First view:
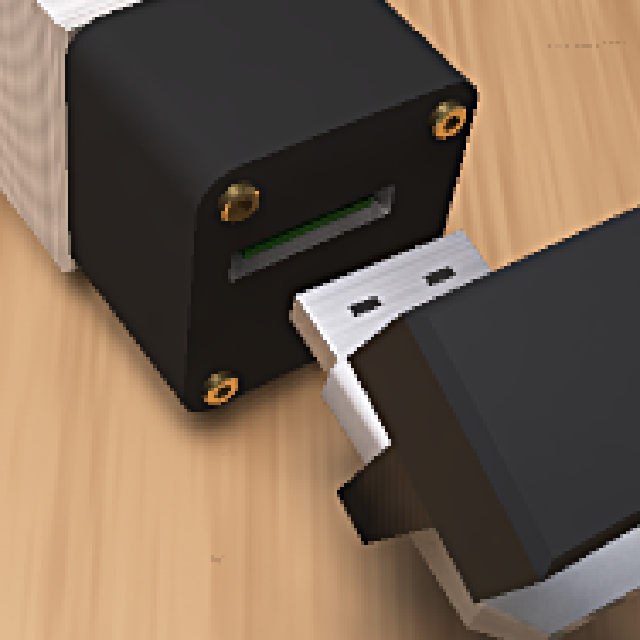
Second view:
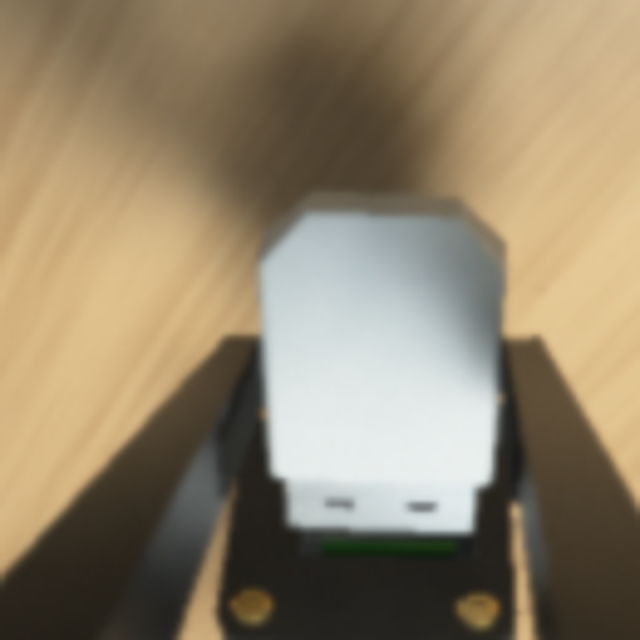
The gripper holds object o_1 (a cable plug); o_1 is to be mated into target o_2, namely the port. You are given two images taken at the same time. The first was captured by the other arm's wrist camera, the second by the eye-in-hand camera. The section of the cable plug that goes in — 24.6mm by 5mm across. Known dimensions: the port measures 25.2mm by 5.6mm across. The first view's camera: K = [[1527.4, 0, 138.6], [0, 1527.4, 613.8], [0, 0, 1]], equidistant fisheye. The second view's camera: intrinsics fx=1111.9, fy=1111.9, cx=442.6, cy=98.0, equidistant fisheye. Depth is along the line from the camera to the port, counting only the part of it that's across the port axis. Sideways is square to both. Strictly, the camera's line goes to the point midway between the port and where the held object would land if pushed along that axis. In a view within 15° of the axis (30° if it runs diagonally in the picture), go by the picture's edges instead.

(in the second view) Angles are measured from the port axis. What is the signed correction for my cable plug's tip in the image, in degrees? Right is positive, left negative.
3°

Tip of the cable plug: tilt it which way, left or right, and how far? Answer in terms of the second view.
3° to the right

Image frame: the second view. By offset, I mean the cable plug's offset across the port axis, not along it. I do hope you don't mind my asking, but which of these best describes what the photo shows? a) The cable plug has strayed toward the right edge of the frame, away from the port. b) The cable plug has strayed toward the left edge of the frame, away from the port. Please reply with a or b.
b

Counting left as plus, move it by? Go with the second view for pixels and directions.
-0.8 mm

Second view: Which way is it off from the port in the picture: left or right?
Left

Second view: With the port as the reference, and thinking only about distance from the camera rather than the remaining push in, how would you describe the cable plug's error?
Closer to the camera than the target

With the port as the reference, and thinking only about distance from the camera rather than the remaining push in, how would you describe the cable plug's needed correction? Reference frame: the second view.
Further from the camera

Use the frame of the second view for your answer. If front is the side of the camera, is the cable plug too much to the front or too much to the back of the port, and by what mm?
Too much to the front, 4.3 mm.

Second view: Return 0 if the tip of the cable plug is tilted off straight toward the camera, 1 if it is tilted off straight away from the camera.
0

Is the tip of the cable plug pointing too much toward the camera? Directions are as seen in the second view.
Yes
